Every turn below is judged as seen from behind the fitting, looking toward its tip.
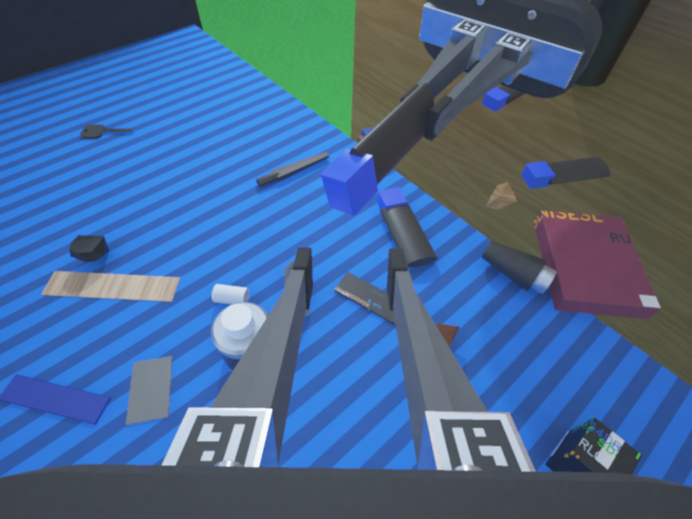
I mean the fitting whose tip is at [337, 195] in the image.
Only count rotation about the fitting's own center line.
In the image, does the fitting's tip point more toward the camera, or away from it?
toward

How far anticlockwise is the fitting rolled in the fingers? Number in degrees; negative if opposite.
-13
